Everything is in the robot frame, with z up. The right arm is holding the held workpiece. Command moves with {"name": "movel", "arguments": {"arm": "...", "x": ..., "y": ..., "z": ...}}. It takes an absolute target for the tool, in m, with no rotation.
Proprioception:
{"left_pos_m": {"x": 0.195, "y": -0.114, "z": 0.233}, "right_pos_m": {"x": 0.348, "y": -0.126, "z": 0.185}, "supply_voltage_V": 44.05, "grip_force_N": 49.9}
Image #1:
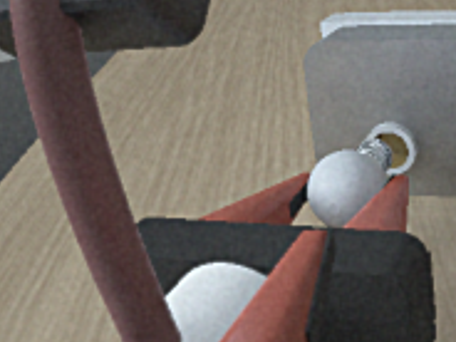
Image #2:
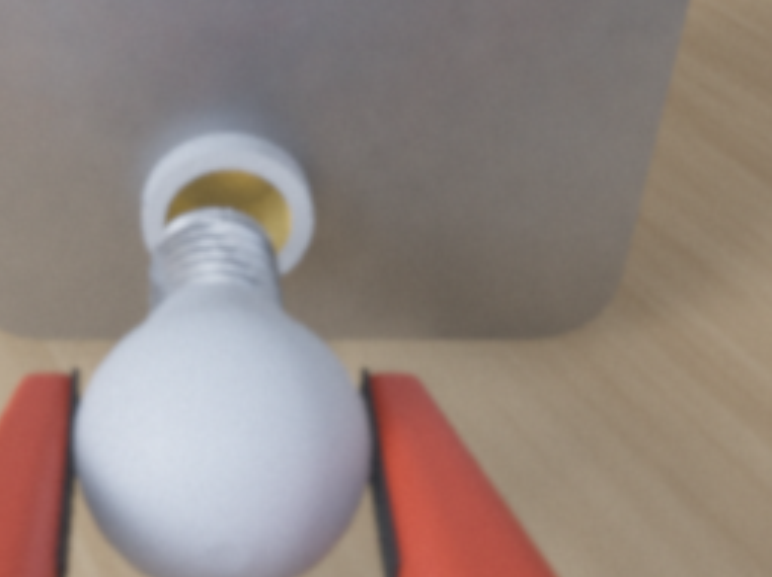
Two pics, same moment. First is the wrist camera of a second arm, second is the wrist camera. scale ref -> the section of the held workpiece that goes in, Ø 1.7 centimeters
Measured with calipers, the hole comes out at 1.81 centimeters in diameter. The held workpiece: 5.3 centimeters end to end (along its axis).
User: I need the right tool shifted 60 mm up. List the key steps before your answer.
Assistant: Now at {"x": 0.348, "y": -0.126, "z": 0.185}
Move by {"x": 0.000, "y": 0.000, "z": 0.060}
x: 0.348 + 0.000 = 0.348
y: -0.126 + 0.000 = -0.126
z: 0.185 + 0.060 = 0.245
Final answer: {"name": "movel", "arguments": {"arm": "right", "x": 0.348, "y": -0.126, "z": 0.245}}

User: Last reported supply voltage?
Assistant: 44.05 V
